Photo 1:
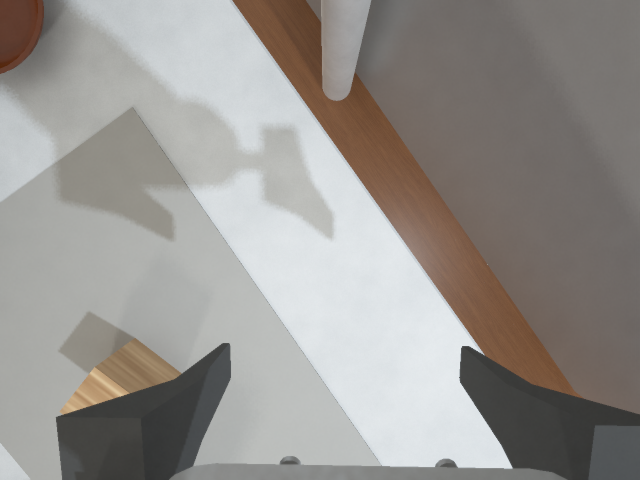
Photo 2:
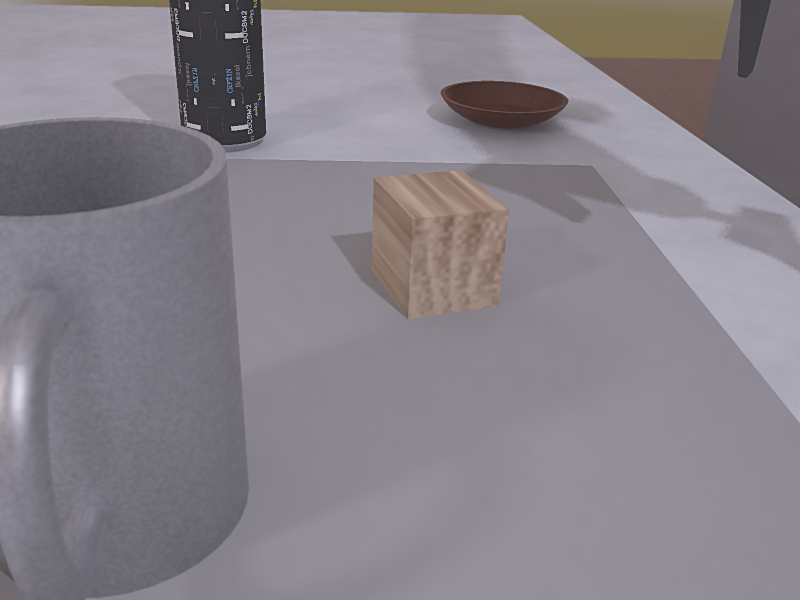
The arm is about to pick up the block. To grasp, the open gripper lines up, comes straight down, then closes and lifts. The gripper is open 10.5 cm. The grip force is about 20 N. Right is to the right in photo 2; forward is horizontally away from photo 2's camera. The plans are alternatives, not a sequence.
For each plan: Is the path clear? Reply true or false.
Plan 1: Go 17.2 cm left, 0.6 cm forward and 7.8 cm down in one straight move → false
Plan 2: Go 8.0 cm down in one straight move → true
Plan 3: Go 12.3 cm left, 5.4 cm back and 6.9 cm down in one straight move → true
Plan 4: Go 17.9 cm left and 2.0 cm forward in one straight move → true
